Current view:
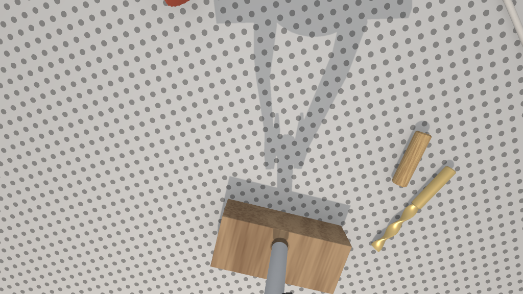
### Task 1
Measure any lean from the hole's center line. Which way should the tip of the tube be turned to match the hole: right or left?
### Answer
Left
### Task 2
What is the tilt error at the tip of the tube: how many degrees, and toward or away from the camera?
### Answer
3° toward the camera
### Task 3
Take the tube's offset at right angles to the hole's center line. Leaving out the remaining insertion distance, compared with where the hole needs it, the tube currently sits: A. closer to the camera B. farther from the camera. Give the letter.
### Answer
A
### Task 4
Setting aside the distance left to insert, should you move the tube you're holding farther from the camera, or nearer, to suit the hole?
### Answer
Farther
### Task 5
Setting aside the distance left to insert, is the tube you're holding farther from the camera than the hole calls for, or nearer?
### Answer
Nearer
